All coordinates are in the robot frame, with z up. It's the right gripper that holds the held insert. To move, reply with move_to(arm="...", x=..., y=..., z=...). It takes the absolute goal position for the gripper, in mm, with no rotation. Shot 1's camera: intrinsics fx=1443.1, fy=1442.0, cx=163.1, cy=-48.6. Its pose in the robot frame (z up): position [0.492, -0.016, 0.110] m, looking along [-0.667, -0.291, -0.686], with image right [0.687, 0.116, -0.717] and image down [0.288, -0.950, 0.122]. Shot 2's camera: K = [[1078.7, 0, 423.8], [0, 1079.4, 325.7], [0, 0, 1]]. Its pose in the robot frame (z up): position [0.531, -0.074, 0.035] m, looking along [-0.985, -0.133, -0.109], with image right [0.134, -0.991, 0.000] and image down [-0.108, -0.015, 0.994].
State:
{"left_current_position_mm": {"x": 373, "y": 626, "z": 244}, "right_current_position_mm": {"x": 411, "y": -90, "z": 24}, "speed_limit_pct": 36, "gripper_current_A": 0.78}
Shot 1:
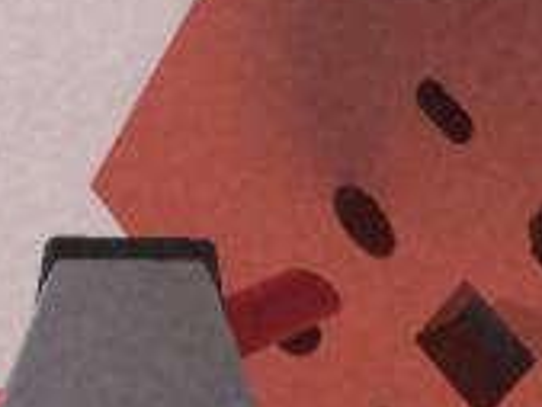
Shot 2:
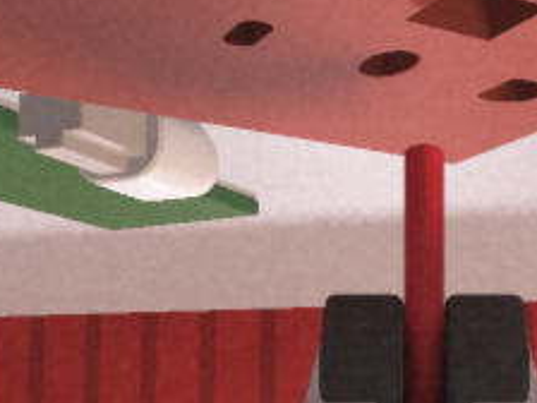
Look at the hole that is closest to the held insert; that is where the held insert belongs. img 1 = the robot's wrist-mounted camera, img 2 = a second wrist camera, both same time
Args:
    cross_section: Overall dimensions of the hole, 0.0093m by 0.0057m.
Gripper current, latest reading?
0.78 A

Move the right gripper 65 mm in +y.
move_to(arm="right", x=411, y=-25, z=24)
